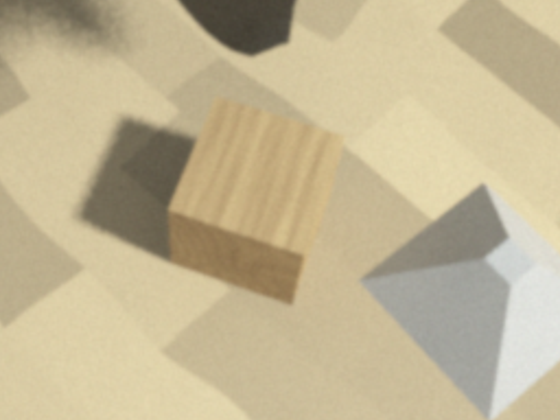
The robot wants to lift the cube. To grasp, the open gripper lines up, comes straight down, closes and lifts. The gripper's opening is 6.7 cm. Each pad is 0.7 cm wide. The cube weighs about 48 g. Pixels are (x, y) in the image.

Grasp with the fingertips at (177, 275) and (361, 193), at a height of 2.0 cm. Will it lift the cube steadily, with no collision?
No
